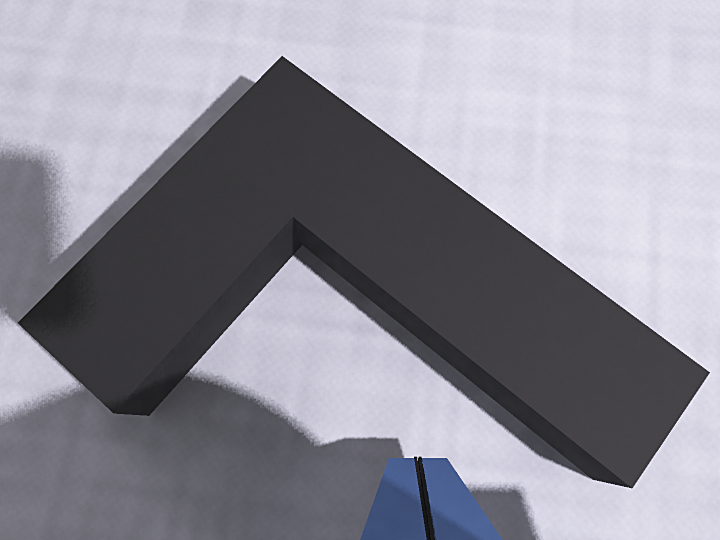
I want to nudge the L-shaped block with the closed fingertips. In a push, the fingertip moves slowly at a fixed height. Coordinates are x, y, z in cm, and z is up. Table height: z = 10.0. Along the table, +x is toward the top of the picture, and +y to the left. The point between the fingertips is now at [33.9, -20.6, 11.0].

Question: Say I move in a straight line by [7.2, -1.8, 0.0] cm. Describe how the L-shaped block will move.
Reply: It slides, and turns counterclockwise by about 45° (seen from above).
